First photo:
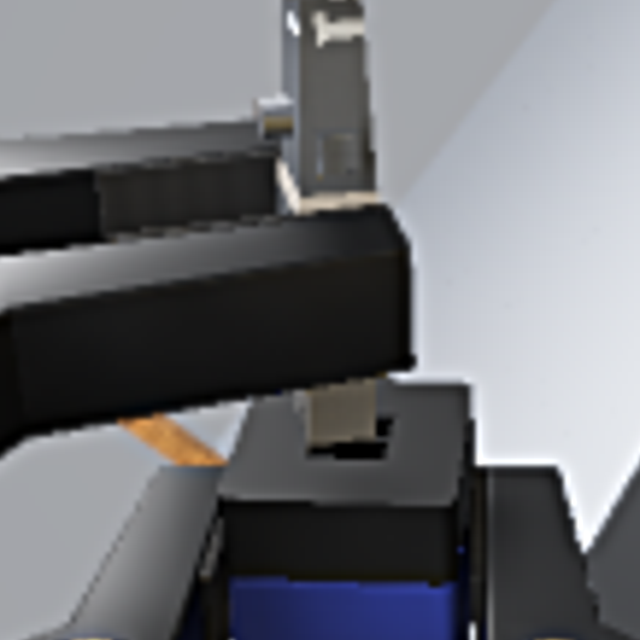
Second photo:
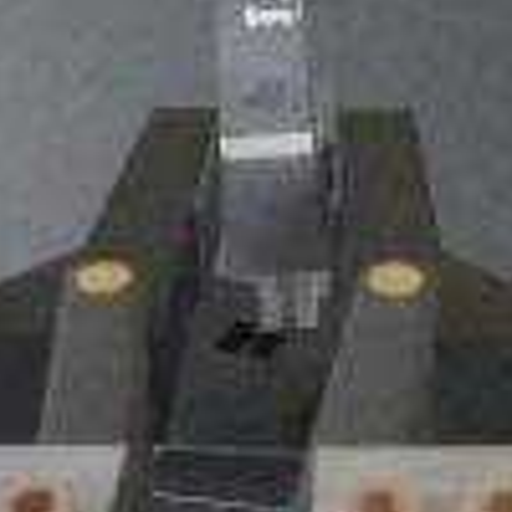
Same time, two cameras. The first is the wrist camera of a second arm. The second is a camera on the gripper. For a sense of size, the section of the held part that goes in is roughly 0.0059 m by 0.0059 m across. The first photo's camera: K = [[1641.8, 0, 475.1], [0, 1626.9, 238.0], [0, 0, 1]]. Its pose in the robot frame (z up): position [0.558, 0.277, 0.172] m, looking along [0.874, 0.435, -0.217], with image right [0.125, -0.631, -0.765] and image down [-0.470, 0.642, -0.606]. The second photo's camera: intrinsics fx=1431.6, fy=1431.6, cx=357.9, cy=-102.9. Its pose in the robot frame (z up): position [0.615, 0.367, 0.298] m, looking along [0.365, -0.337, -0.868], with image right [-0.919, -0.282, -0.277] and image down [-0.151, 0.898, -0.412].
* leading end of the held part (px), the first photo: [336, 427]
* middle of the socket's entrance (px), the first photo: [351, 436]
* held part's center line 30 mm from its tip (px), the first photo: [324, 100]
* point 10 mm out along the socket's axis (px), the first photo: [346, 342]
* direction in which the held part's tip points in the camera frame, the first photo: [0.00, 0.93, 0.36]
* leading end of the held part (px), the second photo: [291, 315]
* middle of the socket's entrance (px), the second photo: [253, 337]
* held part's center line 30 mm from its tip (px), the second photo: [266, 69]
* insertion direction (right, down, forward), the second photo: [0.00, 0.96, 0.29]
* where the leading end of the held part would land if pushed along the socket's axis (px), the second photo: [292, 347]
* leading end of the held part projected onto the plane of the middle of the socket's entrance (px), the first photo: [339, 467]
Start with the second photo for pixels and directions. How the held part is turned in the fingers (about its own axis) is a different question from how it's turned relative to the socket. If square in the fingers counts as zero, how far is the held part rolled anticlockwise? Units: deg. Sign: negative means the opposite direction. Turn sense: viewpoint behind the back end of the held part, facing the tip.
0
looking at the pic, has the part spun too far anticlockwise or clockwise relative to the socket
anticlockwise
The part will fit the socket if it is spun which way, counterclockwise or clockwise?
clockwise
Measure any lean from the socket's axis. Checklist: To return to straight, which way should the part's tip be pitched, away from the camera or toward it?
The tip should be pitched 2° away from the camera.
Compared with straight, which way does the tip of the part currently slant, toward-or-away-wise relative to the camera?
Toward the camera
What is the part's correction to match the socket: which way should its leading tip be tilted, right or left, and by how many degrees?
Left, 4 degrees
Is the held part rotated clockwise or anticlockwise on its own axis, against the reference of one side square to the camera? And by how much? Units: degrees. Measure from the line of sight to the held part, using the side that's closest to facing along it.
Unclear from this view: somewhere between 26° clockwise and 14° anticlockwise. I'd look again from closer, or from another side.
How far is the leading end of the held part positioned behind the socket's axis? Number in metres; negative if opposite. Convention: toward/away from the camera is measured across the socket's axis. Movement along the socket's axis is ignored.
-0.002
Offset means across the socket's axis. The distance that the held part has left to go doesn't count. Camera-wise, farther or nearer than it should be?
Nearer
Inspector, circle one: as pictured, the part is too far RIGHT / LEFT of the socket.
Right
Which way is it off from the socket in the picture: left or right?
Right
